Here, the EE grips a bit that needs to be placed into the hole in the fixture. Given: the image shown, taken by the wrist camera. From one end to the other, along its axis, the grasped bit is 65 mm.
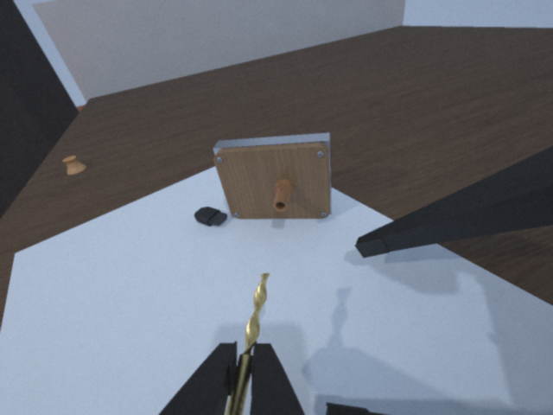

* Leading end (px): (265, 274)
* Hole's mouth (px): (280, 206)
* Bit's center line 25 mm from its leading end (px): (253, 327)
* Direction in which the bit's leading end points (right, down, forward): [0.18, -0.74, 0.65]
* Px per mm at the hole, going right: 1.4
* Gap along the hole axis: 65.4 mm
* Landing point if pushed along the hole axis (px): (284, 195)
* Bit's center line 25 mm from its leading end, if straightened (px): (253, 323)
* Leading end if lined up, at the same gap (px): (261, 285)
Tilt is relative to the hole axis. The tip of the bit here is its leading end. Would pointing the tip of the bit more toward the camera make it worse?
Yes
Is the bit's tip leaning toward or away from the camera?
It's leaning toward the camera.
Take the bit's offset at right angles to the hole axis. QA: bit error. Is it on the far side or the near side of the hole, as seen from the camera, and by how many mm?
Near side, 9.7 mm
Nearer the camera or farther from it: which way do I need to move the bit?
Farther from it.
